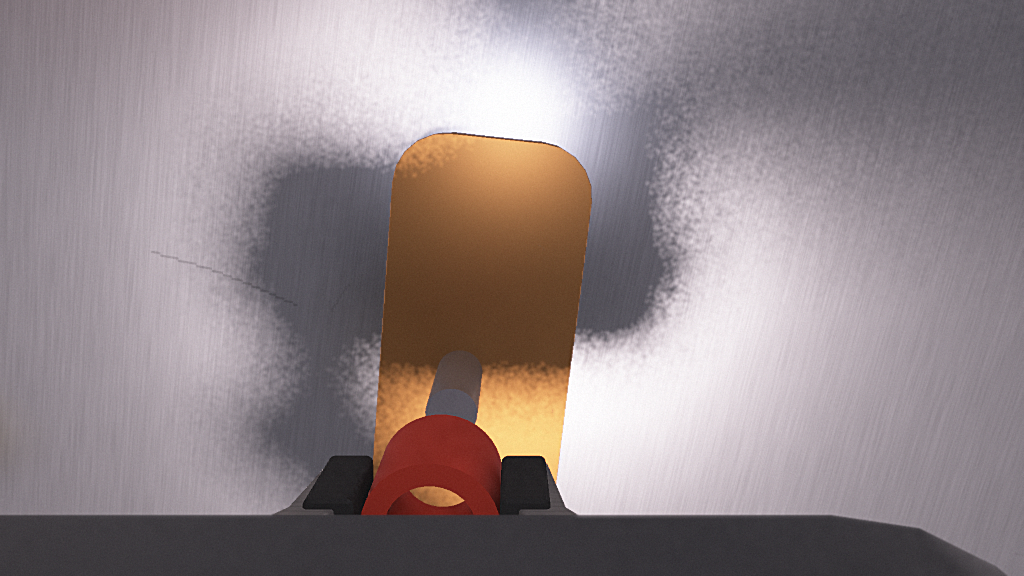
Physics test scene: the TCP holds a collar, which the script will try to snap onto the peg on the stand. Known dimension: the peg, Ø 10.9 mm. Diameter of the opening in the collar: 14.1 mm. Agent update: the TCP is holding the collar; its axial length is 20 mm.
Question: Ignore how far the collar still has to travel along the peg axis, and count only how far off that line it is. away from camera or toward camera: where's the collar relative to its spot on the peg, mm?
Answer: away from camera, 1.0 mm
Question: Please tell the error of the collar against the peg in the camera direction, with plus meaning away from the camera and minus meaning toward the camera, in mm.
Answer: +1.0 mm
